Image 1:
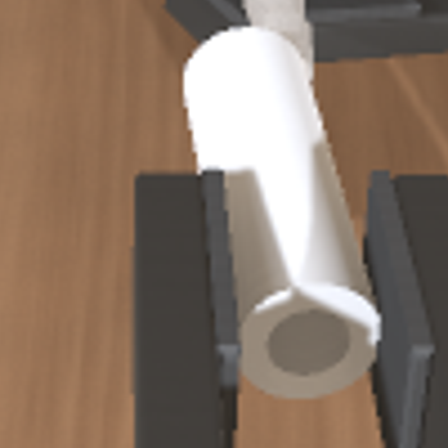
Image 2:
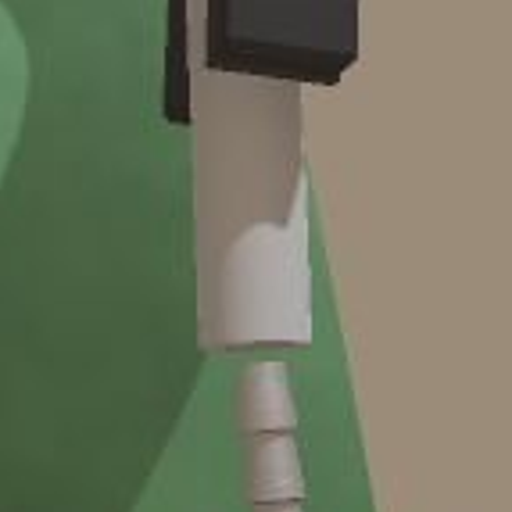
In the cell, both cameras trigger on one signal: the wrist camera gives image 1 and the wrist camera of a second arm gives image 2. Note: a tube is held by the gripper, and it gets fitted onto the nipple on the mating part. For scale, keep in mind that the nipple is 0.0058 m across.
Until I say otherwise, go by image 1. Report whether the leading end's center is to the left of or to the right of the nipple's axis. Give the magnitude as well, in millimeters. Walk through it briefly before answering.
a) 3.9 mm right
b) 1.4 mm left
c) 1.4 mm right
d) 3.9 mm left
Leading end at (244, 78), nipple at (288, 75)
Gap along the axis ≈ 2.0 mm
Pushed straight on, it lands at (241, 65)
Its miss has a component of 43.9 px left
Scale that way ≈ 11.16 px/mm
Offset = 43.9 / 11.16 = 3.9 mm
Final answer: d
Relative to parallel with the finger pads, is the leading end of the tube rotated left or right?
left
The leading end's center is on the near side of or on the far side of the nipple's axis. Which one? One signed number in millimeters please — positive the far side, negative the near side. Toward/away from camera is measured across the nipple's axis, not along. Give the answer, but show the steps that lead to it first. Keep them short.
Image 1: leading end at (244, 78), nipple at (288, 75)
Image 2: leading end at (255, 348), nipple at (259, 364)
Let g be the gap along the axis, d the offset away from image 1's camera, and s the offset to the right in image 1
s ≈ -3.9 mm
In image 1 it looks -0.4 mm out along the axis: 0.6 g + 0.8 d + 0.02 s = -0.4
In image 2 it looks 1.6 mm out along the axis: 1.0 g + 0.04 d + 0.06 s = 1.6
Solving: g = 1.9 mm, d = -1.8 mm
Final answer: -1.8
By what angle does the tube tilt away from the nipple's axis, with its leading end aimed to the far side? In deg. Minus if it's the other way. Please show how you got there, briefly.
Leading end at (244, 78)
30 mm back along its center line: (295, 288)
If it were straight, that would be at (279, 311)
The difference has a component of 18.8 px to the near side
At about 9.57 px/mm, that's 18.8 / 9.57 = 2.0 mm
Its tail end leans asin(2.0 / 30) = 4° that way, so its leading end points to the far side
Final answer: 4
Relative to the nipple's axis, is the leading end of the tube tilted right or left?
left
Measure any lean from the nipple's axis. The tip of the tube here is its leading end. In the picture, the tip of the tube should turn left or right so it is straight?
right
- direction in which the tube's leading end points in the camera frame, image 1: [-0.07, -0.61, 0.79]
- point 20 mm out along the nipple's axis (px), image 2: (234, 156)
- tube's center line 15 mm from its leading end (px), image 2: (249, 195)
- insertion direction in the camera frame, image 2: [0.11, 0.99, 0.09]
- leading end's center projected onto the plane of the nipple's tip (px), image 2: (257, 368)
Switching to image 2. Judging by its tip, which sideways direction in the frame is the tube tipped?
Left
